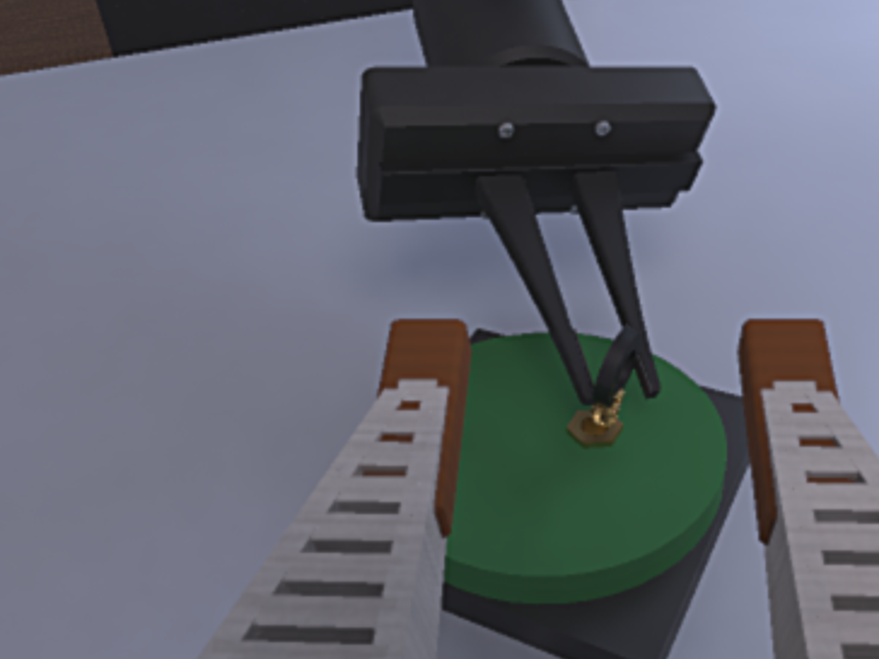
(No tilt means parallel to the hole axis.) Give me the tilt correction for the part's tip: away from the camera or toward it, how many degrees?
Away from the camera, 6°
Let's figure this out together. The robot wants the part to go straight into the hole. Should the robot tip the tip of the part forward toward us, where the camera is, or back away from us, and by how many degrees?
Back away from us, 6 degrees.
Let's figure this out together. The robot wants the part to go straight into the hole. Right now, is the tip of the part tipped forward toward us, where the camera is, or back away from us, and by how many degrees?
Forward toward us, 6 degrees.
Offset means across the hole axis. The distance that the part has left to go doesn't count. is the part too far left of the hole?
no
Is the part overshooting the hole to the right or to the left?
right
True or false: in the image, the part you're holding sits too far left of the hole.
False
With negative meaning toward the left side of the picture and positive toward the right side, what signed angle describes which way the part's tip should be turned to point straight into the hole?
+14°
